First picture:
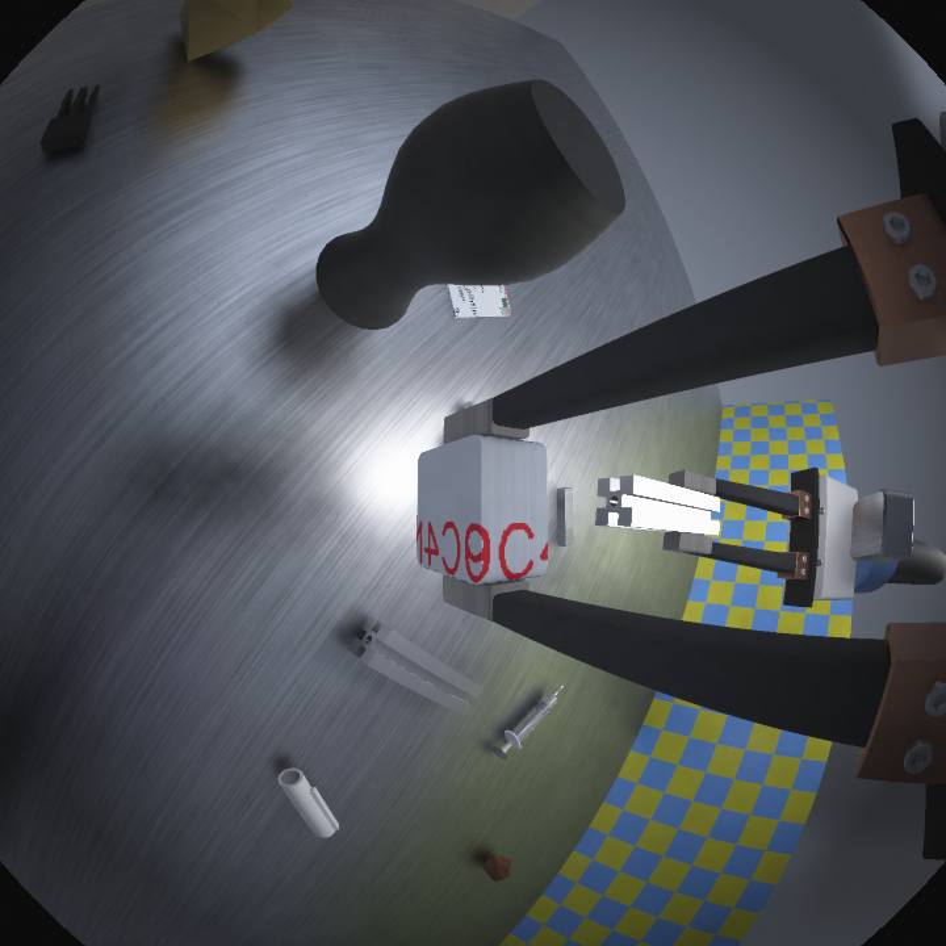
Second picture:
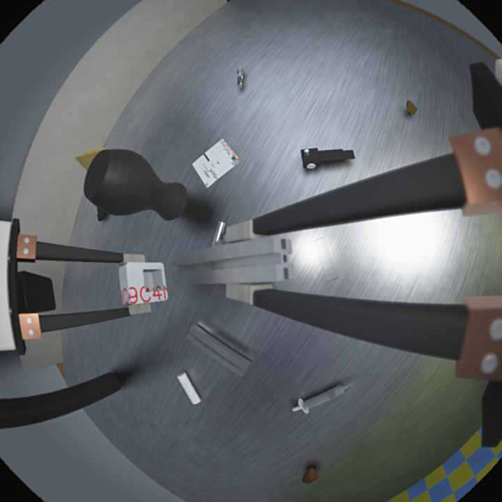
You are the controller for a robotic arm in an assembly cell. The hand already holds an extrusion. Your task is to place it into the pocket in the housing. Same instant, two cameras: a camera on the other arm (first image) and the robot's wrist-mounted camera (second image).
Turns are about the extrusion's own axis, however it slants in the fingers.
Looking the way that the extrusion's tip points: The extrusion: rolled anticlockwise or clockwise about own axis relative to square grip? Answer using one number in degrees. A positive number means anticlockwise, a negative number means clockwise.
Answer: 0
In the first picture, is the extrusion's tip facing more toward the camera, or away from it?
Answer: toward
